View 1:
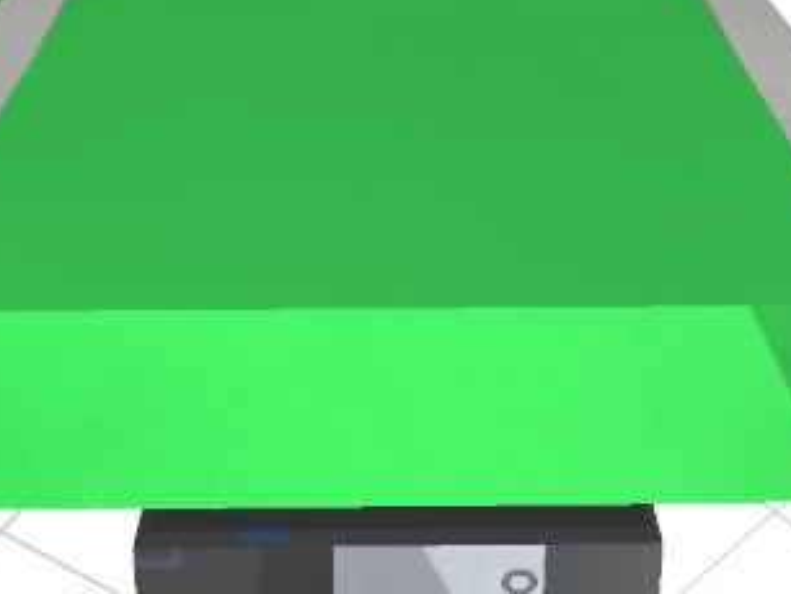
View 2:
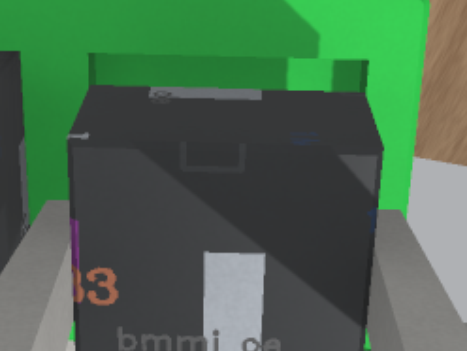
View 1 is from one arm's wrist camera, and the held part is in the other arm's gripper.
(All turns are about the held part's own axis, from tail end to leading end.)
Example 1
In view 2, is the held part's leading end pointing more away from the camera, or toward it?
Away
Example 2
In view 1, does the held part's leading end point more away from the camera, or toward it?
Toward
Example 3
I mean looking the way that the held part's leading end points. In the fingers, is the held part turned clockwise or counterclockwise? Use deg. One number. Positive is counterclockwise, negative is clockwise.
0
